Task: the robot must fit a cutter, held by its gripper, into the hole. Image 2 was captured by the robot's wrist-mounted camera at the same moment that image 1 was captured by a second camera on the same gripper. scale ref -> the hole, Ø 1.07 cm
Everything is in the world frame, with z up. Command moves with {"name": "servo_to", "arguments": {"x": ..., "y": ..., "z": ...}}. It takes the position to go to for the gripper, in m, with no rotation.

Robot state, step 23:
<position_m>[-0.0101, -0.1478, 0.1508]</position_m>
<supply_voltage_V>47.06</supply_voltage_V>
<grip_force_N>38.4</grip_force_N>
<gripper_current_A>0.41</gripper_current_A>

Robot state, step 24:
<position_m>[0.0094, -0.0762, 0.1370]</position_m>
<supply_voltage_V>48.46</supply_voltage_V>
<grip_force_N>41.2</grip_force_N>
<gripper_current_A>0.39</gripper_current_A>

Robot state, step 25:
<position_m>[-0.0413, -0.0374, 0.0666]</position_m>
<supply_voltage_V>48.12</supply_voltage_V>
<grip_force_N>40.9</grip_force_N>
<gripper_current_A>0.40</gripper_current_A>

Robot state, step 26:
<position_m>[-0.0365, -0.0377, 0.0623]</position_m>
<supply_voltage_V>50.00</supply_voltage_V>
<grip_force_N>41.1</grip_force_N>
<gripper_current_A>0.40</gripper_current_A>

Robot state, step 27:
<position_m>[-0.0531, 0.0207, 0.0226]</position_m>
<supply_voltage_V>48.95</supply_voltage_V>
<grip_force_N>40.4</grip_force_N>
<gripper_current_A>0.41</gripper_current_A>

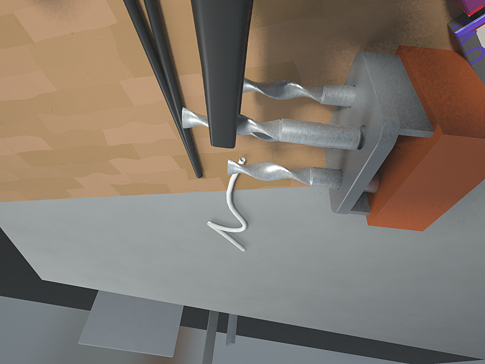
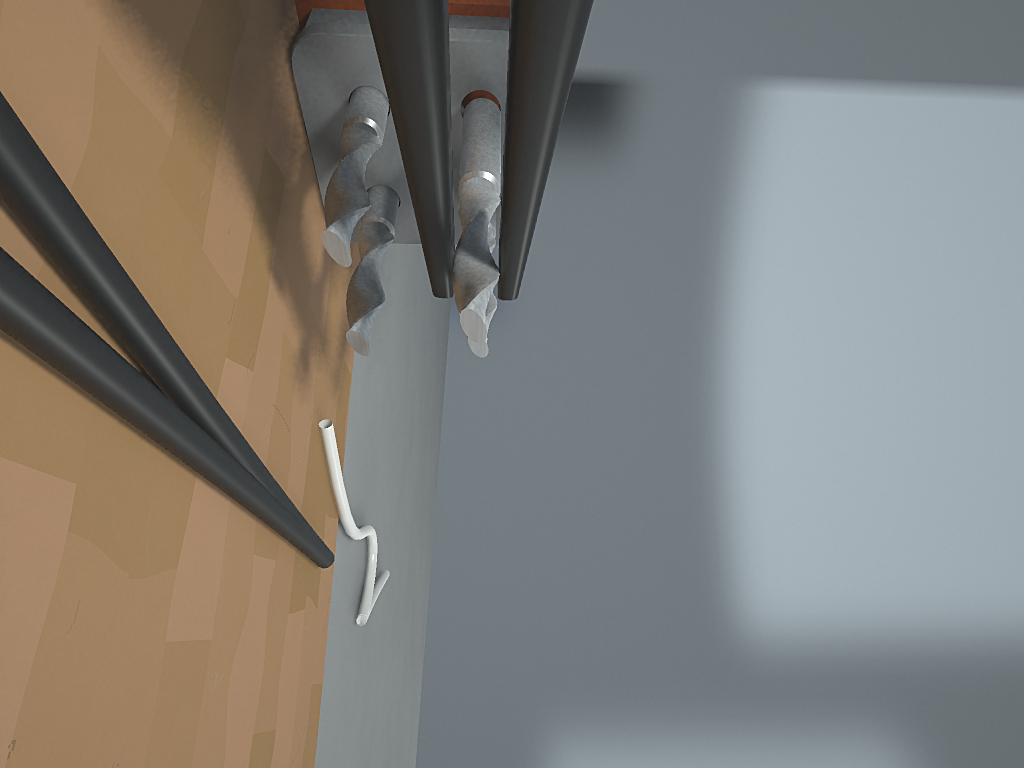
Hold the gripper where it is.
{"name": "servo_to", "arguments": {"x": -0.0531, "y": 0.0207, "z": 0.0226}}

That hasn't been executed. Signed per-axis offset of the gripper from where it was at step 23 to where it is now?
[-0.0430, 0.1685, -0.1282]

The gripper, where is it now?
[-0.0531, 0.0207, 0.0226]
